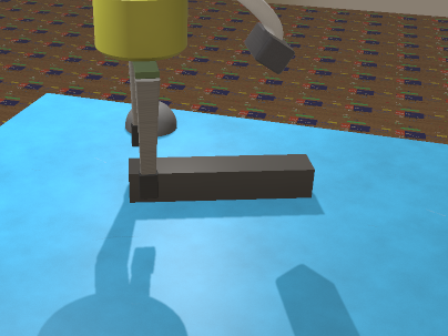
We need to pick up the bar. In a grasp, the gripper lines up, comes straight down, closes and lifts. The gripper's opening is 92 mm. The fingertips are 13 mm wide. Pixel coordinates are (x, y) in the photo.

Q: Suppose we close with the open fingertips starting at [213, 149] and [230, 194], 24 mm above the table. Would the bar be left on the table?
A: No
